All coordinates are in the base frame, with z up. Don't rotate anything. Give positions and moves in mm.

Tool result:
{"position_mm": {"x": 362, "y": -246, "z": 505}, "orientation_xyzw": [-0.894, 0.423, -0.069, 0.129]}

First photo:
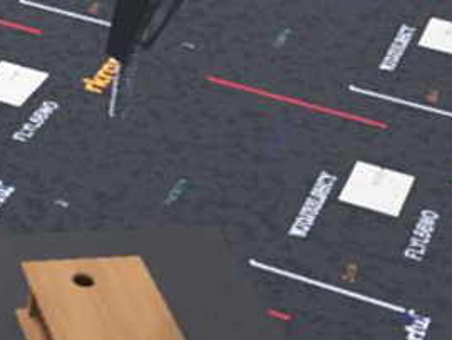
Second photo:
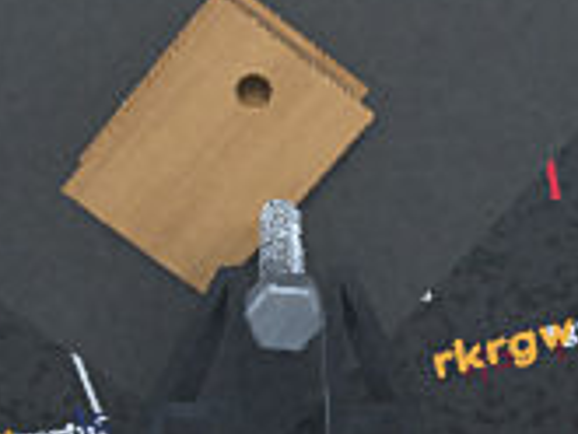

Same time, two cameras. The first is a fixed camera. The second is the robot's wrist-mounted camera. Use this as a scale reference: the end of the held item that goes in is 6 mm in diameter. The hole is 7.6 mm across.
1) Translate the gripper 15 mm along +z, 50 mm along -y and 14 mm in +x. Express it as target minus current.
{"x": 14, "y": -50, "z": 15}

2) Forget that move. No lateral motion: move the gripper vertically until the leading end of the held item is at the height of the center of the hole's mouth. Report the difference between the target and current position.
{"x": 0, "y": 0, "z": -62}

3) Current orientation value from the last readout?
[-0.894, 0.423, -0.069, 0.129]
